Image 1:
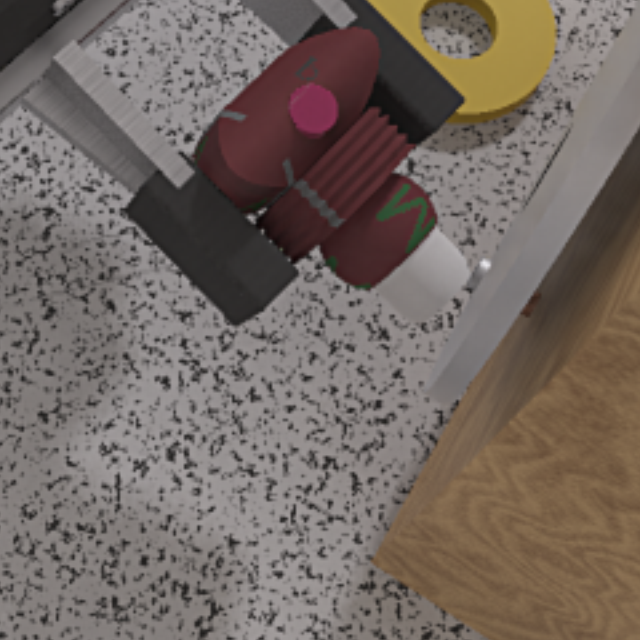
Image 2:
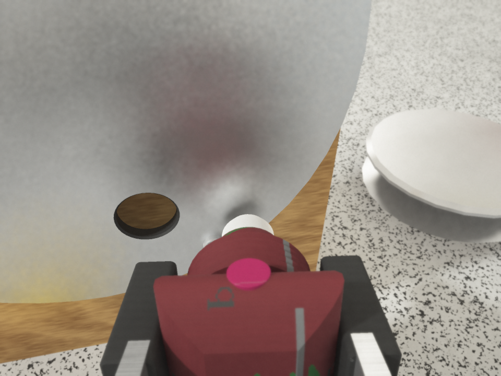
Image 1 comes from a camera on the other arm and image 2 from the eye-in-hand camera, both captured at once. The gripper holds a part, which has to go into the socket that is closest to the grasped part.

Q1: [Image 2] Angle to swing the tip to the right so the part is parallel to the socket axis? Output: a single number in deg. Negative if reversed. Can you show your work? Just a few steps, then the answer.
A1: Tip at (247, 232)
30 mm back along its center line: (249, 304)
If it were straight, that would be at (273, 319)
The difference has a component of 22.4 px to the left
At about 4.13 px/mm, that's 22.4 / 4.13 = 5.4 mm
Its rear end leans asin(5.4 / 30) = 10° that way, so its tip points to the right
Final answer: -10
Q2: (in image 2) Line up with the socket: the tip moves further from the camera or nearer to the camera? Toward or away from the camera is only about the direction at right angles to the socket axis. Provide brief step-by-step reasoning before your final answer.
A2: Image 2: tip at (247, 232), socket at (147, 217)
Image 1: tip at (444, 298), socket at (547, 167)
Let g be the gap along the axis, d the offset away from image 2's camera, and s the offset to the right in image 2
s ≈ 27.9 mm
In image 2 it looks 6.0 mm out along the axis: 0.69 g + 0.72 d - 0.13 s = 6.0
In image 1 it looks 3.9 mm out along the axis: 1.0 g + 0.02 d - 0.01 s = 3.9
Solving: g = 4.0 mm, d = 9.5 mm
Final answer: nearer
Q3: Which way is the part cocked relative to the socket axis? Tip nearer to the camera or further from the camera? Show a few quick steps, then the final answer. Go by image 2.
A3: If it were straight, the part would be seen about 48° from end-on
It's seen about 34° from end-on
Its rear end leans 48 - 34 = 14° nearer to the camera, so its tip points further from the camera
Final answer: further
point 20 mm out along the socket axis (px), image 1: (448, 111)
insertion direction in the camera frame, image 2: [-0.22, -0.63, 0.74]
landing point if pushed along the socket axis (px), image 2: (245, 222)
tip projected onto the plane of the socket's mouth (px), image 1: (464, 310)
